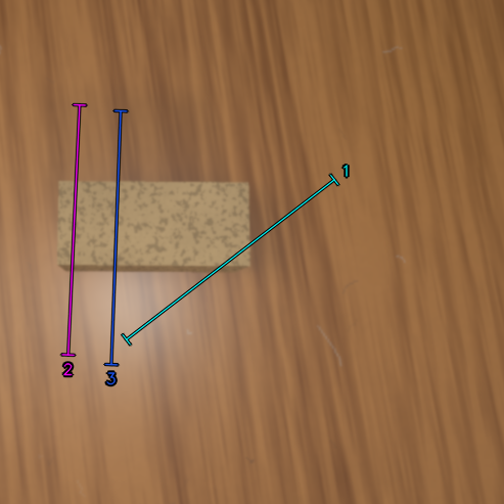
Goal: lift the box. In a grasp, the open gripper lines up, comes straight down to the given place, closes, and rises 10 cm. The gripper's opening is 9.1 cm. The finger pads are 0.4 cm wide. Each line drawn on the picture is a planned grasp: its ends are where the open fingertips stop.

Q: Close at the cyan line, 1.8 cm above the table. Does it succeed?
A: No
